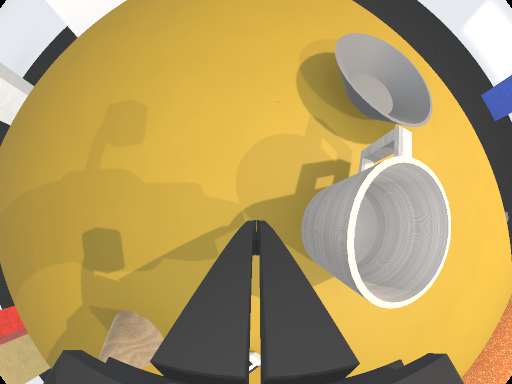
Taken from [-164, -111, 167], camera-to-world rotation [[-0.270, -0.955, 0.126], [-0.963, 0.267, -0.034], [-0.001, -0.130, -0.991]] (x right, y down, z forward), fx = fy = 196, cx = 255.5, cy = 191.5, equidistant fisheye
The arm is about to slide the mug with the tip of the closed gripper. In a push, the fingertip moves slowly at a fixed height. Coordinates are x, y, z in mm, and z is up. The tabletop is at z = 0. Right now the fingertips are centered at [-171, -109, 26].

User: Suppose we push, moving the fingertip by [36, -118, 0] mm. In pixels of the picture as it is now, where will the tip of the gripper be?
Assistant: [374, 145]

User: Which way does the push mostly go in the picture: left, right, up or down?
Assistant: right

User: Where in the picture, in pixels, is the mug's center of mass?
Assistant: [365, 221]

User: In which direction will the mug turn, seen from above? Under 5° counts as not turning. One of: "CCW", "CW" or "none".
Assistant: CW

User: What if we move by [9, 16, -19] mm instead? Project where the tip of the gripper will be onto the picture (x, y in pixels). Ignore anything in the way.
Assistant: [234, 221]
